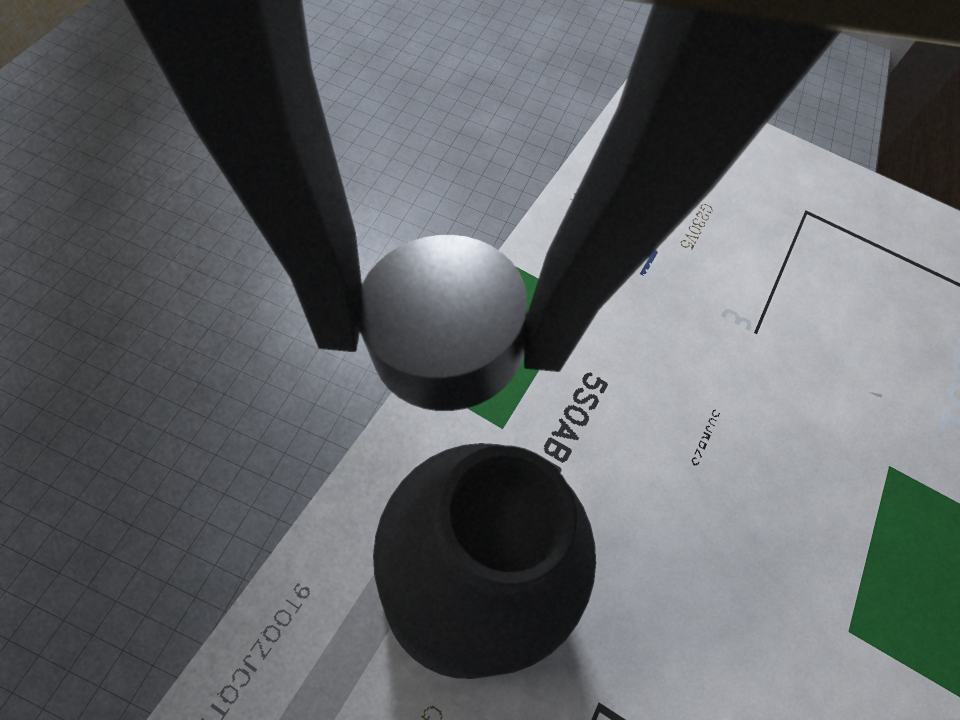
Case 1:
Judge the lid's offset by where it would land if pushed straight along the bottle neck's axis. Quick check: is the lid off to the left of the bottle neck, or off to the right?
It's off to the left.
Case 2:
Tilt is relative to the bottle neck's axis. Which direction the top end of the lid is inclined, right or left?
It is inclined to the left.
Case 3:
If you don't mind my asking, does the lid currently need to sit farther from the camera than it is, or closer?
closer
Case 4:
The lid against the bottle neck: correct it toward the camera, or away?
toward the camera
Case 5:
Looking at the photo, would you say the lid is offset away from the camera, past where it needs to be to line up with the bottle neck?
Yes
